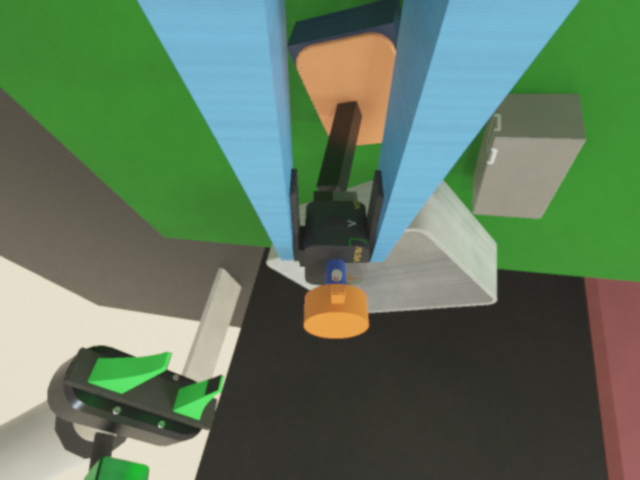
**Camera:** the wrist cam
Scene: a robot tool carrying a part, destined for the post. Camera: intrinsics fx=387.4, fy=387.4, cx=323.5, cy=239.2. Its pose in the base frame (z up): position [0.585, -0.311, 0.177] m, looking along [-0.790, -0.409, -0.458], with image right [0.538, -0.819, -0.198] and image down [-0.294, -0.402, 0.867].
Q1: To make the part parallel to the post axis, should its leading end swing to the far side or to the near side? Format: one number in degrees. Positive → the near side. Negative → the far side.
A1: 9
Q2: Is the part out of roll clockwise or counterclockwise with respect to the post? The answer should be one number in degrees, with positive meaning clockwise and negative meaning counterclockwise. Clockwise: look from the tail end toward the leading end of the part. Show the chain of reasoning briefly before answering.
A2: Across its leading end, its midline runs from (312, 204) to (356, 205)
Matched to the post, that would run from (314, 209) to (355, 200)
So it's rolled about 21° clockwise
=> 21
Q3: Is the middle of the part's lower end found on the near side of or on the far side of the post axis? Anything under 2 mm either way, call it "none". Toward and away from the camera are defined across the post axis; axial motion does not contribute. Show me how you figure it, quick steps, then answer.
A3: Leading end at (334, 205), post at (329, 196)
Gap along the axis ≈ 7.6 mm
Pushed straight on, it lands at (337, 191)
Its miss has a component of 6.9 px to the near side
Scale that way ≈ 1.26 px/mm
Offset = 6.9 / 1.26 = 5.5 mm
=> Near side
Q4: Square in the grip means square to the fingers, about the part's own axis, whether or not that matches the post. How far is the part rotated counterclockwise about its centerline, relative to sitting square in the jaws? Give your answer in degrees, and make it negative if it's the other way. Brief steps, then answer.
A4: Across its leading end, its midline runs from (312, 204) to (356, 205)
Square in the fingers, that would run from (312, 204) to (356, 205)
So it's rolled about 0°
=> 0
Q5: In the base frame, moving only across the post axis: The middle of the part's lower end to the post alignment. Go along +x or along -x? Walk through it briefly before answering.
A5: Move right ≈ -2.9 mm, along [0.46, -0.89, 0.00]
Move to the far side ≈ 5.5 mm, along [-0.89, -0.46, 0.00]
x: -2.9 × 0.46 + 5.5 × -0.89 = -6.2 mm
=> -x
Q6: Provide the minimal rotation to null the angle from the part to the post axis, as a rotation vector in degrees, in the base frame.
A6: [-5, -12, 0]
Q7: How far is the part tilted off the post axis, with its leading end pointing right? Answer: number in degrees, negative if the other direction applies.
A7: -10
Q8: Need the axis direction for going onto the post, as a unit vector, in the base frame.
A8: [0.00, 0.00, -1.00]
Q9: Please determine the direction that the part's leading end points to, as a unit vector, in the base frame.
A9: [-0.21, 0.09, -0.97]
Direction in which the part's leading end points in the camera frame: [0.01, -0.82, 0.58]
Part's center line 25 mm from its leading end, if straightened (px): (323, 256)
